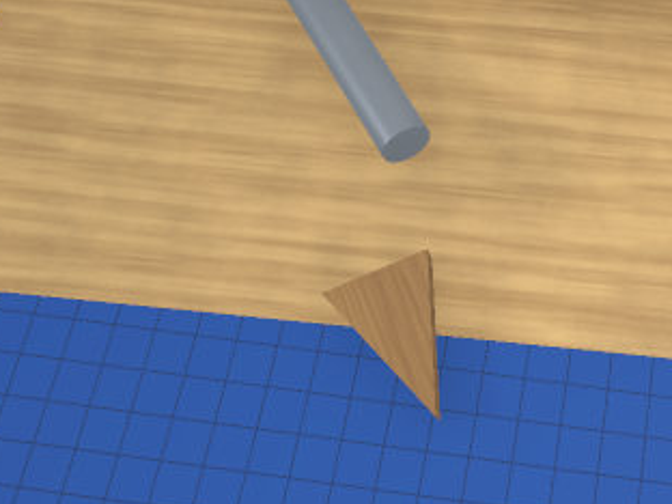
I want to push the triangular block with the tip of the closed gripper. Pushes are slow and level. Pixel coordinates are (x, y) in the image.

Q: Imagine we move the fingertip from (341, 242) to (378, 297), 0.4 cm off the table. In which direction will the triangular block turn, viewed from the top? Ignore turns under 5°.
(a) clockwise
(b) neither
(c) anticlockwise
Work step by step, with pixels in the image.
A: In the image, it goes mostly down.
The center of mass is at (397, 321).
The push's line passes through the center of mass.
Pushing down, through the center of mass, slides it with almost no turn.
Answer: b
